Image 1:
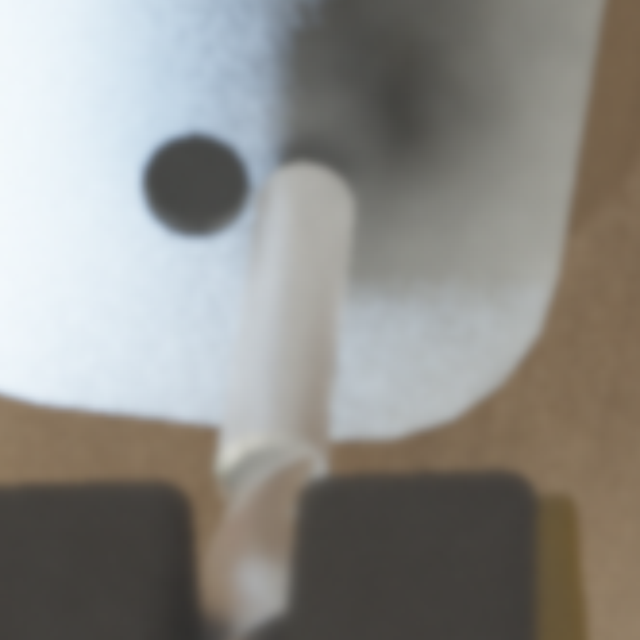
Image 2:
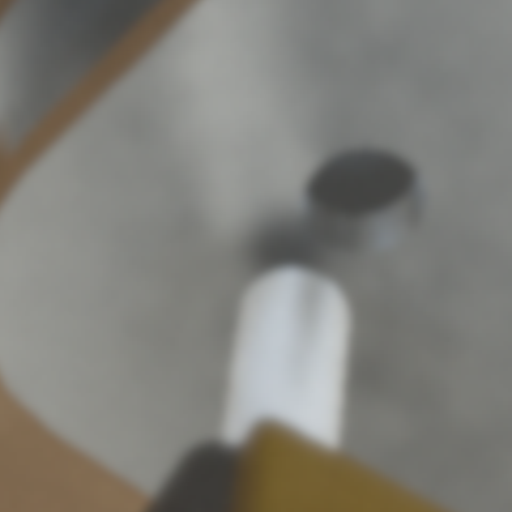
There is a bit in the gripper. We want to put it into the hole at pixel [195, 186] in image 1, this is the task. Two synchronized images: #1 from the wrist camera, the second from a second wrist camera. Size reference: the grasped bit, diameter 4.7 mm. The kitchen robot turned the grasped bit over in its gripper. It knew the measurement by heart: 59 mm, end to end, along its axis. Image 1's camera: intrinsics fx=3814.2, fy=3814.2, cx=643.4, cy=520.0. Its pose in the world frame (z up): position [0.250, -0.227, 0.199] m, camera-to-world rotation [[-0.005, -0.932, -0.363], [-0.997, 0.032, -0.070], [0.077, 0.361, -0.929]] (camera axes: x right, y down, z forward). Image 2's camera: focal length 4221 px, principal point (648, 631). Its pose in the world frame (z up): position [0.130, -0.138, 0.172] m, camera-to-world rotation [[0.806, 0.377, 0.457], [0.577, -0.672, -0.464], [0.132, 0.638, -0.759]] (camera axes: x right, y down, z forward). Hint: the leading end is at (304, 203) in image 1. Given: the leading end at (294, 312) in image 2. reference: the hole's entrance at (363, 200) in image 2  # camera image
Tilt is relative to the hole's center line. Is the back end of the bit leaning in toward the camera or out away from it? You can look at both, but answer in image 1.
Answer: away
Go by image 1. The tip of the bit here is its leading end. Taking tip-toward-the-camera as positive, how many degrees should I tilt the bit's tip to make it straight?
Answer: -10.5 degrees
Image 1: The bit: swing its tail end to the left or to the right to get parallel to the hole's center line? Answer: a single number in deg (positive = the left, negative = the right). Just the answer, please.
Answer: -2.2
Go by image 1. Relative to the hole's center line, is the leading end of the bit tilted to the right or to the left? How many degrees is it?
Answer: 2.2 degrees right
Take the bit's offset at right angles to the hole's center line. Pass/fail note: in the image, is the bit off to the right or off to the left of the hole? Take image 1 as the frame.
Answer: Off to the right
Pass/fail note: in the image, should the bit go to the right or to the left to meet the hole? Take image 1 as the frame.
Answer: To the left
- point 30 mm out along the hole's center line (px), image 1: (172, 387)
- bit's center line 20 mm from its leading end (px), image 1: (279, 408)
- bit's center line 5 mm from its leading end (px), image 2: (288, 365)
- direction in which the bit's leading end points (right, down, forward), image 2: [-0.02, -0.52, 0.85]
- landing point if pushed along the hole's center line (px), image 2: (291, 283)
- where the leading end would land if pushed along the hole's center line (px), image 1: (305, 190)
